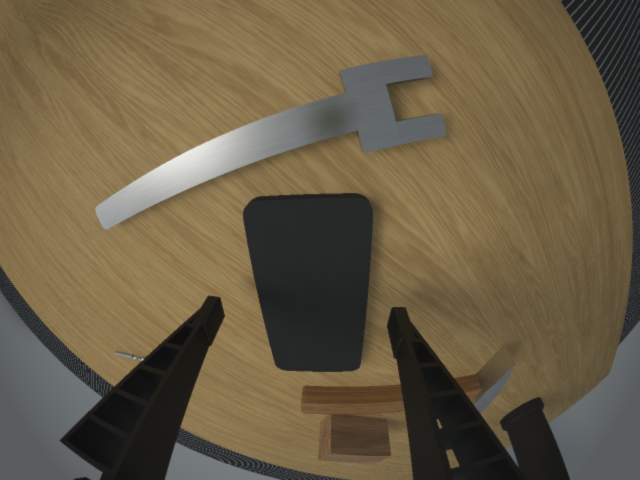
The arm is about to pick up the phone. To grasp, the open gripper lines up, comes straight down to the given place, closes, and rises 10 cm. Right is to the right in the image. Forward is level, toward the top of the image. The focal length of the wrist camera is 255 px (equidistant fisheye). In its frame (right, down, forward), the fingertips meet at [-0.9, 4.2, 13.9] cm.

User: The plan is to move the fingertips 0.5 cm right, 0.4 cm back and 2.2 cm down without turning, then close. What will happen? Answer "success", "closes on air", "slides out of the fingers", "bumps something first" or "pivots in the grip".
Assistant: success

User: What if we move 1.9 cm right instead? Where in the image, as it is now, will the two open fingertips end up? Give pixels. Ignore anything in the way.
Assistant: [253, 309] and [420, 315]

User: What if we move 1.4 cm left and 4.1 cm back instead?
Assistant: [219, 348] and [358, 360]
